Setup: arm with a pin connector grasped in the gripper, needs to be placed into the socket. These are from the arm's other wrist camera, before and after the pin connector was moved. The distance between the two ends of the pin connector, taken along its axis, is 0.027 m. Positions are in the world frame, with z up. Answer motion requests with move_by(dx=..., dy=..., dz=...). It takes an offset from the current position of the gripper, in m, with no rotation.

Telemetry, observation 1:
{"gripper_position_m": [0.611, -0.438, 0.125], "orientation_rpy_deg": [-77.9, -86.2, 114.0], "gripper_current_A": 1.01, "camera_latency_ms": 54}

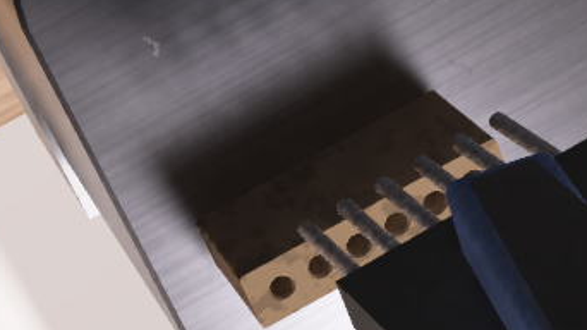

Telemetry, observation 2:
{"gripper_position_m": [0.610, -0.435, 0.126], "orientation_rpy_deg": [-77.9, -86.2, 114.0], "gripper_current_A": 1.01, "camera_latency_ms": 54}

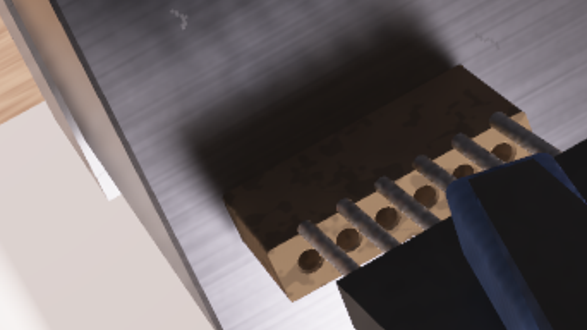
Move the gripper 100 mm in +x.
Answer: move_by(dx=0.100, dy=0.000, dz=0.000)
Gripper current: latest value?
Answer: 1.01 A
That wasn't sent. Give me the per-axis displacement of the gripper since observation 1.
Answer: [-0.001, 0.003, 0.001]
